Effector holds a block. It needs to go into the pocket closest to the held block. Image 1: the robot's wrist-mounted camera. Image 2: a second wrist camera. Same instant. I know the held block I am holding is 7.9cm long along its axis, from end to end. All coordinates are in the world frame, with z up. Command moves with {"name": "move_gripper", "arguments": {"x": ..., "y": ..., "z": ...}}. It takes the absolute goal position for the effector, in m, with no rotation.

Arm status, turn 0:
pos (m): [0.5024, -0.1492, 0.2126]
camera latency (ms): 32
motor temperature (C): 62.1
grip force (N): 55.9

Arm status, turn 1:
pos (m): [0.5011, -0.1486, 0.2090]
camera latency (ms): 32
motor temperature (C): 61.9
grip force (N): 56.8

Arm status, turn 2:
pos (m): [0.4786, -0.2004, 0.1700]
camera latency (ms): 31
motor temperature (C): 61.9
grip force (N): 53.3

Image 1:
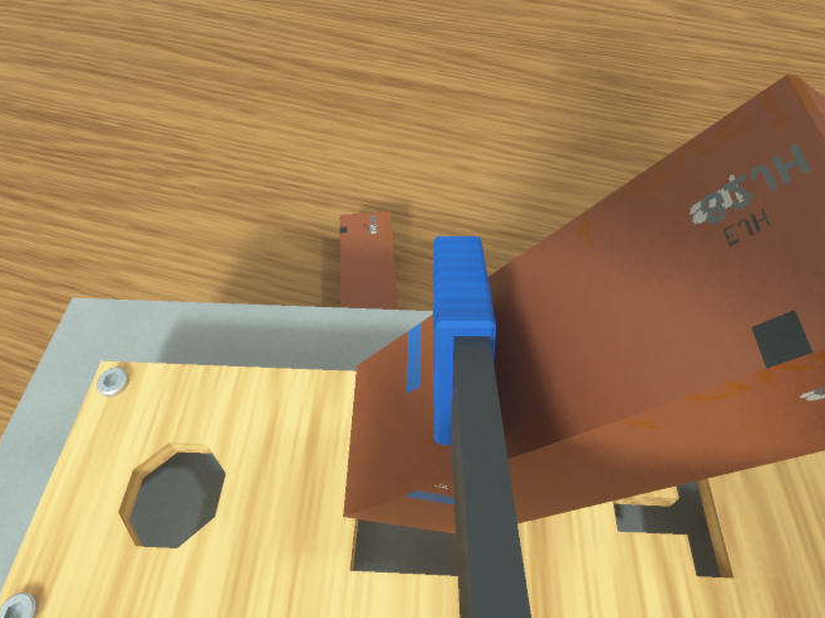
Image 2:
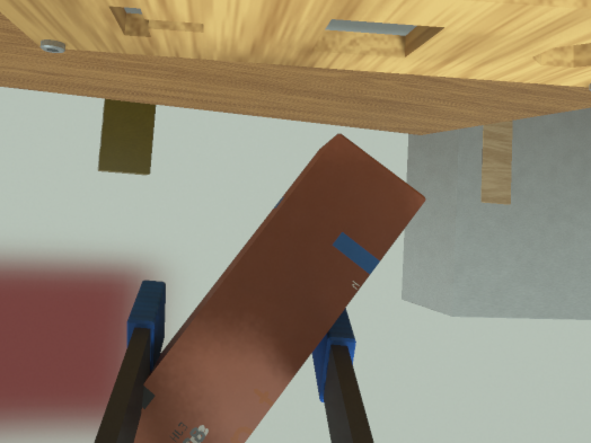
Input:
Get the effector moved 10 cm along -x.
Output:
{"name": "move_gripper", "arguments": {"x": 0.3786, "y": -0.2004, "z": 0.1700}}

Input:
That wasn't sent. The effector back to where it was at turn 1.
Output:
{"name": "move_gripper", "arguments": {"x": 0.5011, "y": -0.1486, "z": 0.2090}}
